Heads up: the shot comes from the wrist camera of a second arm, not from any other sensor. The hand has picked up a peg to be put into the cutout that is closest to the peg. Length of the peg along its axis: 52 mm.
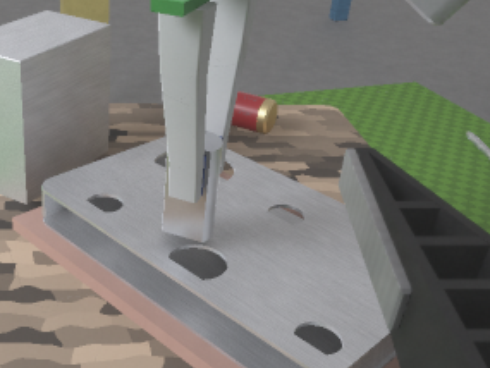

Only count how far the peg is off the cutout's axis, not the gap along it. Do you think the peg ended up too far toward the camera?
No
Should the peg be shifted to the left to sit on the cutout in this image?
No
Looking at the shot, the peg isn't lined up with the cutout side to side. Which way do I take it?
Right
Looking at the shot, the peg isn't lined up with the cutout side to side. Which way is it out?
Left
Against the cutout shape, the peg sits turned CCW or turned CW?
CCW
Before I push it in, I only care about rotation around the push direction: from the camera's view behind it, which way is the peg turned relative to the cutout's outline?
Counterclockwise
